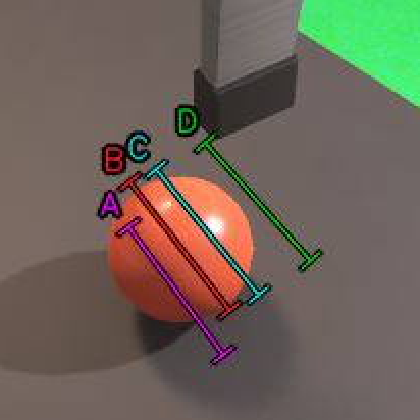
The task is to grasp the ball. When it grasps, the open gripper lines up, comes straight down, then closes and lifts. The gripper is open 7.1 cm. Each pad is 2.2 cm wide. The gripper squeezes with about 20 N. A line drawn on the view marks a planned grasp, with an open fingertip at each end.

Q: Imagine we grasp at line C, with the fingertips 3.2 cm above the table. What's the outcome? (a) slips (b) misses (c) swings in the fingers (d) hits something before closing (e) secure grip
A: e
